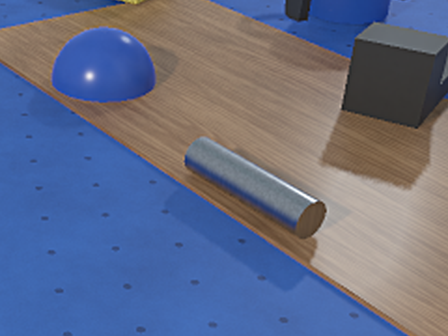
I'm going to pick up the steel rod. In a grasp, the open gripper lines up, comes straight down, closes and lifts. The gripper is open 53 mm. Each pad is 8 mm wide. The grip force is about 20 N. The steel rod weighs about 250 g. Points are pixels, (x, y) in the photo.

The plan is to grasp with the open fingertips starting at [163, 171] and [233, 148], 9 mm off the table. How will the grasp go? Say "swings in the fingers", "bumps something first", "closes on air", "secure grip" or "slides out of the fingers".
secure grip
